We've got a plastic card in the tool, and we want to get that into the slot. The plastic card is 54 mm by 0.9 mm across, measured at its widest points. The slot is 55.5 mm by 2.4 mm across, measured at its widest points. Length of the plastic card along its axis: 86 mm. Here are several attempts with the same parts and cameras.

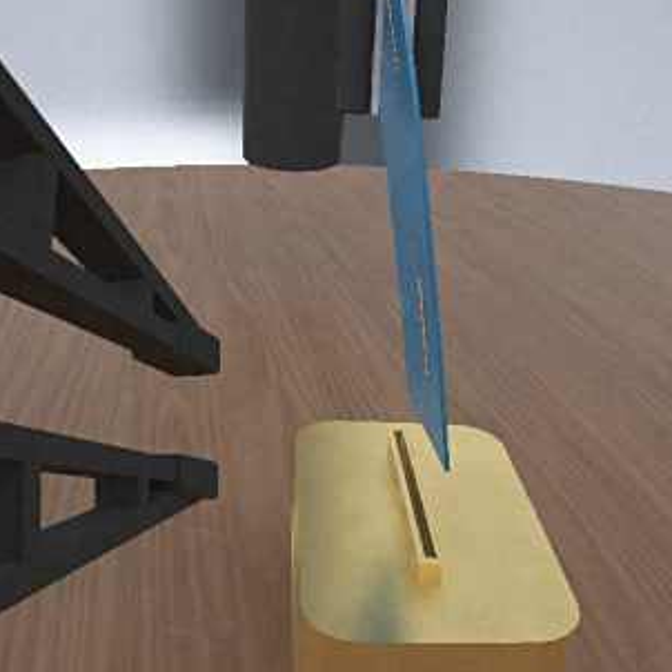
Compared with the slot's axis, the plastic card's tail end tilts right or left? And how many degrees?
10° left
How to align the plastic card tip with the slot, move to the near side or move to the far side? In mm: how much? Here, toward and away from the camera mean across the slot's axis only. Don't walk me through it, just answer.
10 mm to the far side
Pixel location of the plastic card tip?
(426, 428)

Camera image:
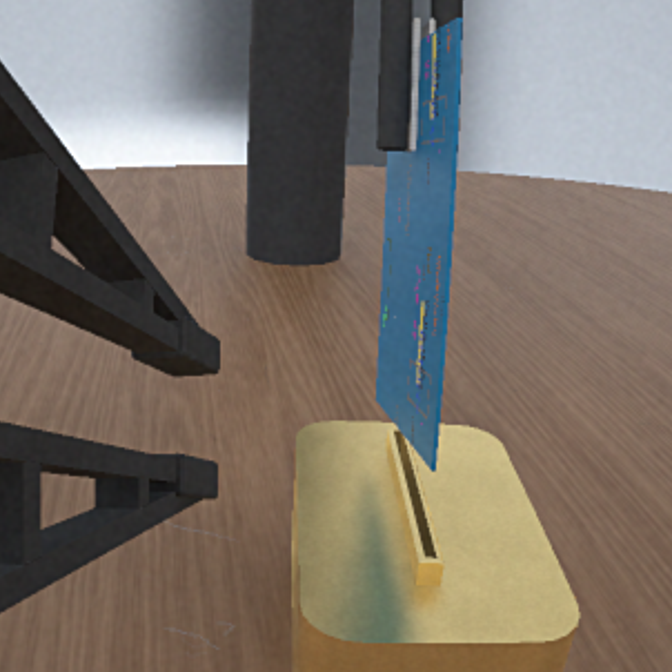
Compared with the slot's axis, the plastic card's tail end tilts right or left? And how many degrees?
2° left
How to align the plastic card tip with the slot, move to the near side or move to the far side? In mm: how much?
8 mm to the near side
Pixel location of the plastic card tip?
(401, 431)
